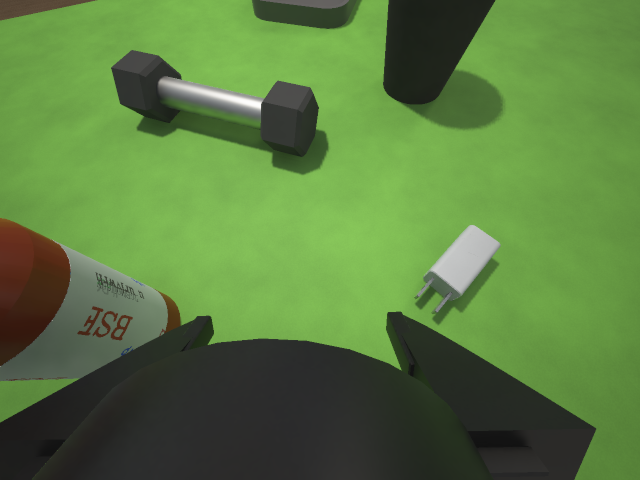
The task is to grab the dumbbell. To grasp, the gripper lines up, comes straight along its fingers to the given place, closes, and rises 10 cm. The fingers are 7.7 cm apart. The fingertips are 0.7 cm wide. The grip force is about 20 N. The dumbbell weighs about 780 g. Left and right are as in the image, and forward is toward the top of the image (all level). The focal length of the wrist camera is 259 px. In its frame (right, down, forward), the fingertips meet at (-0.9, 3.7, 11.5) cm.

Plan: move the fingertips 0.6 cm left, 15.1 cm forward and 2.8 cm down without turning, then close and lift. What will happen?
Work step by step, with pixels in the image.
Open fingertips: (254, 134) and (350, 132)
Their height above the table: 1.8 cm
Way in: clear.
The fingers overlap it by 2.1 cm from their tips.
Width at the pads: 3.5 cm
Once gripped, the pads press on it about 10° from head-on.
Weight: about 780 g
Center of mass: (217, 104)
That's more twist than the pads can resist.
Answer: It swings in the fingers, since they grip too far from its center of mass.

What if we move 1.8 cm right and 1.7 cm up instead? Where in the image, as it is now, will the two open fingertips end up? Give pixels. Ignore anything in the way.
(243, 317) and (442, 313)

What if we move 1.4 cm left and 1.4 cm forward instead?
(187, 294) and (351, 290)
